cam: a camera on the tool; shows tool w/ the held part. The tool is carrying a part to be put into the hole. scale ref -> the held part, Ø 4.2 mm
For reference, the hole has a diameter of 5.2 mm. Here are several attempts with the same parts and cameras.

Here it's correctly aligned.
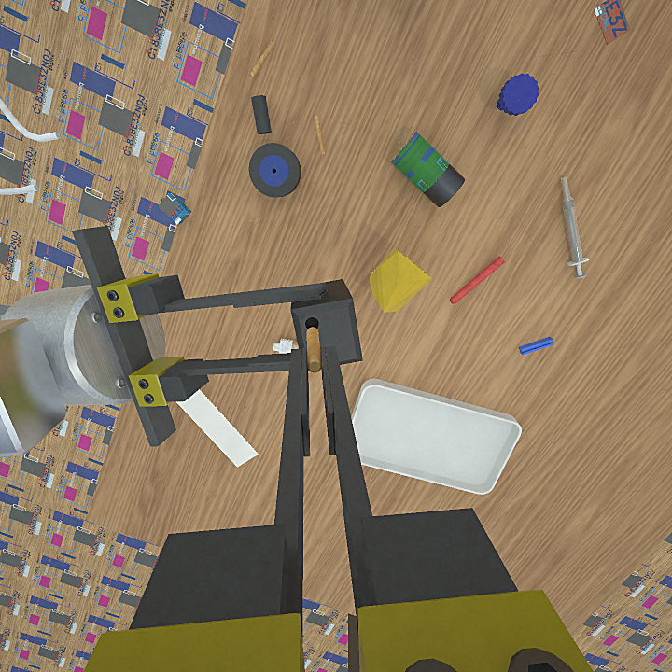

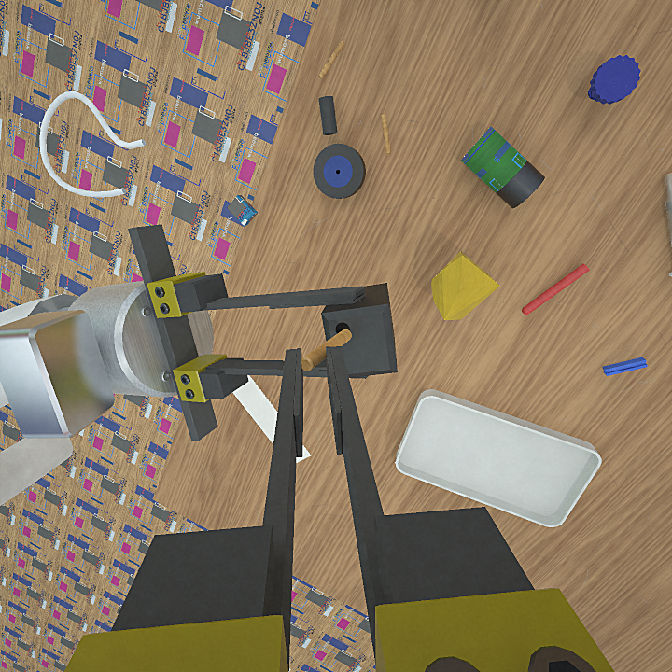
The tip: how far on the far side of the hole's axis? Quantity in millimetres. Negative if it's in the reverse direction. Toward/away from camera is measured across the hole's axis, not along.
+0.7
